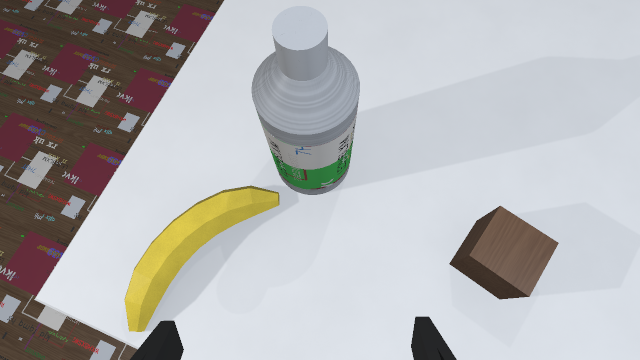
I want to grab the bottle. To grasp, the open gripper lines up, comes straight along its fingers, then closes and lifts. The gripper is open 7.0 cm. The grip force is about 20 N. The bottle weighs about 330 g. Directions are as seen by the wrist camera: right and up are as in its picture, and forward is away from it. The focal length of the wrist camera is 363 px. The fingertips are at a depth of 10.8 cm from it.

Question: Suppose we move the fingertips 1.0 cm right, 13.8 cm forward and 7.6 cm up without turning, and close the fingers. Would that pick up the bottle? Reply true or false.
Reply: false
